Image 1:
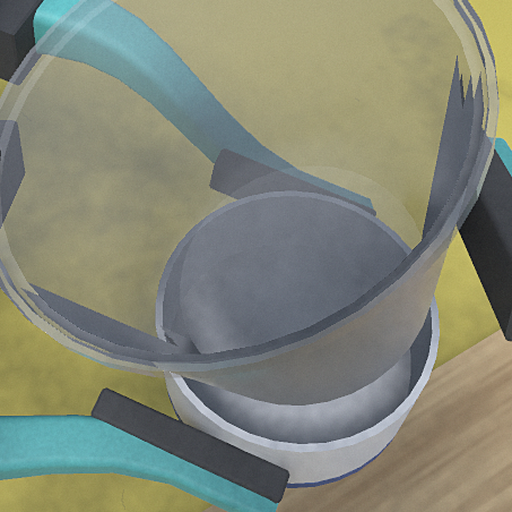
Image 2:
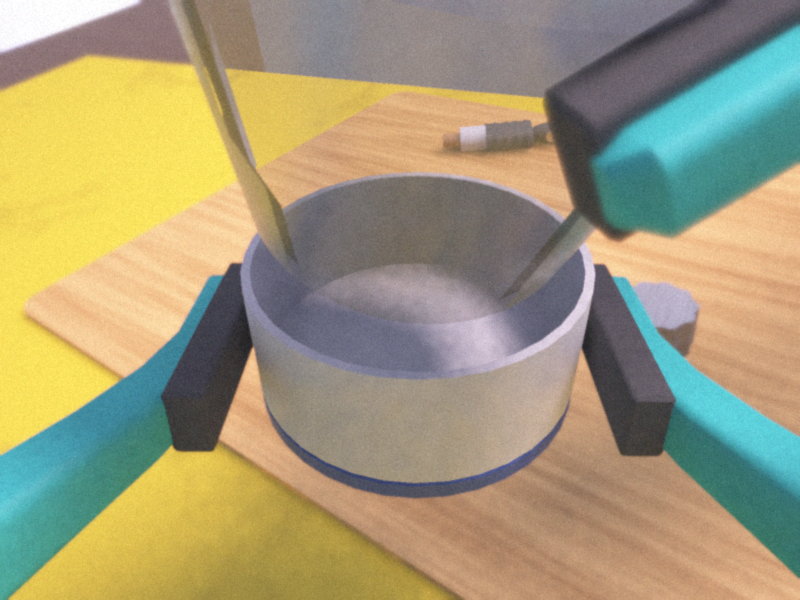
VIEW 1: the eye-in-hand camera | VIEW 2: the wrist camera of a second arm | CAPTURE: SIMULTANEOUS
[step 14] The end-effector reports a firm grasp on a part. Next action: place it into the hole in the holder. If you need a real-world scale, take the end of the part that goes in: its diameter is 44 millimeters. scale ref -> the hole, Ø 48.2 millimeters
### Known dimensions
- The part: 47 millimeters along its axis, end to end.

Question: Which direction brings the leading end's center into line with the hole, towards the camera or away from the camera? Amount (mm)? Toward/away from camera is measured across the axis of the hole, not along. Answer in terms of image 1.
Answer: 1 mm towards
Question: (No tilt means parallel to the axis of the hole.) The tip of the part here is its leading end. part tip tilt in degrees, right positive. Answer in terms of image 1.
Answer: 16.7
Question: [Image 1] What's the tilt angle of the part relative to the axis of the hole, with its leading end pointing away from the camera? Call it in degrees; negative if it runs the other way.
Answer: 5.5
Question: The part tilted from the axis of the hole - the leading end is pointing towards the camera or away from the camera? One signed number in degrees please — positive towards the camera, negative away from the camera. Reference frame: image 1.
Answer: -5.5
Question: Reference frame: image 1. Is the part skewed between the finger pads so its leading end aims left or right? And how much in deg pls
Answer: 17.4 deg right
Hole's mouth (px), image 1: (296, 307)
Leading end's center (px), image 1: (298, 274)
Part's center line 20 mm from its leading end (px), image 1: (268, 216)
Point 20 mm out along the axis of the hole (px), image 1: (305, 252)
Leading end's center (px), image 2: (413, 187)
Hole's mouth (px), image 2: (416, 255)
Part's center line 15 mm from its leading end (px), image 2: (431, 96)
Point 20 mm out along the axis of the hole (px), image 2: (417, 126)
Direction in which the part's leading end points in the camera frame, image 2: [-0.12, 0.58, 0.81]
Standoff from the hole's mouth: 11 mm
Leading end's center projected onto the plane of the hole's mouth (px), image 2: (413, 257)
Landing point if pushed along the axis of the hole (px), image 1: (293, 304)
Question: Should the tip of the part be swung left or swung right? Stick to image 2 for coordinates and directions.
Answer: It should be swung right.
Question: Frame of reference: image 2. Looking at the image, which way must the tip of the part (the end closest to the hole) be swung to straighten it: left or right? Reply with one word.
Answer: right
